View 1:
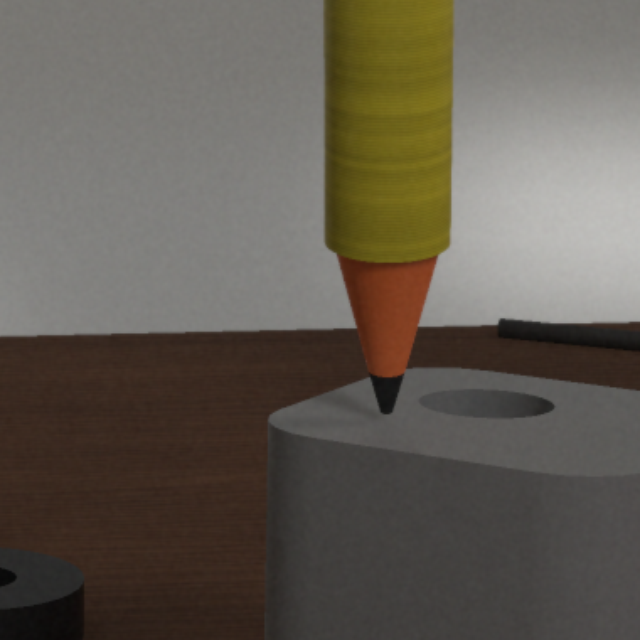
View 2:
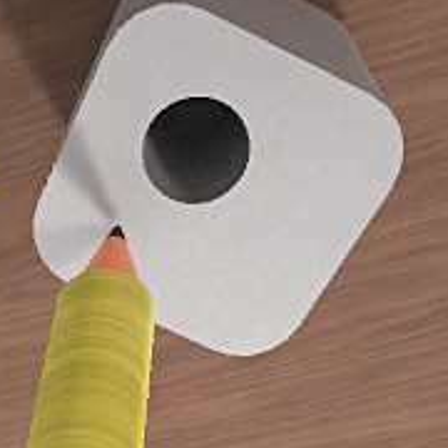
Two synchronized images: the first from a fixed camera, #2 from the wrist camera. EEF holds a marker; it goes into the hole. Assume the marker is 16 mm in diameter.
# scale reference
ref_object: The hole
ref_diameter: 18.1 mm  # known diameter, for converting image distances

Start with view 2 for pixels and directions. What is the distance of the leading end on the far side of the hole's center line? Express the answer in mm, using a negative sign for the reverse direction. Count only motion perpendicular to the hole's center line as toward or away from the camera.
14

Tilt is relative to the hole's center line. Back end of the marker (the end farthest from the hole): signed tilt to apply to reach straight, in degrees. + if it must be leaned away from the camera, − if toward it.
-11.1°
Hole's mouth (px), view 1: [486, 403]
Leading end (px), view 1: [386, 411]
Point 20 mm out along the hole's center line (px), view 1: [490, 257]
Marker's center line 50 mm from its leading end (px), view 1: [388, 42]
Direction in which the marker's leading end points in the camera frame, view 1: [0.05, 0.95, 0.32]
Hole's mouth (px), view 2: [195, 151]
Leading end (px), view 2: [117, 229]
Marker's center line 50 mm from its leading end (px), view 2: [88, 422]
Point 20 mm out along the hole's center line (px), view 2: [194, 192]
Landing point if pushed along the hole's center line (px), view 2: [118, 226]
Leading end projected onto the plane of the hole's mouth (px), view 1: [386, 421]
